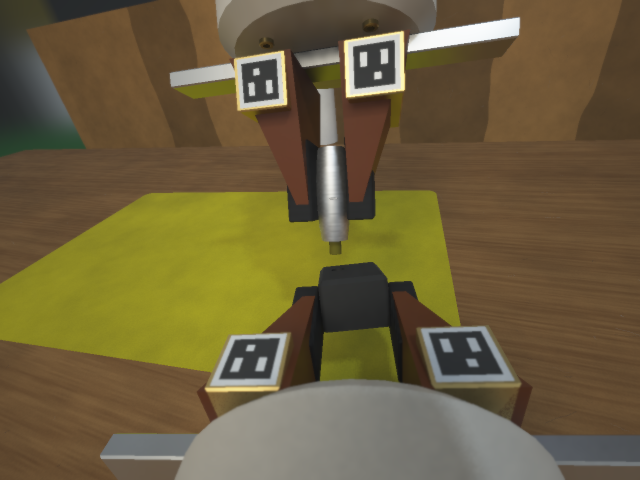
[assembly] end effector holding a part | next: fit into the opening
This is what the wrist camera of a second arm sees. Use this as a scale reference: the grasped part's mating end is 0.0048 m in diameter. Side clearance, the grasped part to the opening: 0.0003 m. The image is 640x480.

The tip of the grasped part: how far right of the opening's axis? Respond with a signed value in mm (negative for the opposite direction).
-0.3

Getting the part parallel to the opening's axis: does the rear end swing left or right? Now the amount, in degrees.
4° left

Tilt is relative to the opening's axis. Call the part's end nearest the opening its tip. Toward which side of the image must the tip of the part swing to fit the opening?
Right

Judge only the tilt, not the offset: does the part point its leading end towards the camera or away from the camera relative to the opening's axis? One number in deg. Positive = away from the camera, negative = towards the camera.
1
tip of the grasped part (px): (335, 253)
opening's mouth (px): (338, 269)
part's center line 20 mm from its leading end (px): (333, 203)
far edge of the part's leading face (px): (335, 252)
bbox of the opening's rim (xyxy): [331, 268, 344, 271]
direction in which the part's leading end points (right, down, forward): [0.05, 0.99, 0.12]
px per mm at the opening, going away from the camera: 0.5
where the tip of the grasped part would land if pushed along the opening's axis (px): (337, 269)
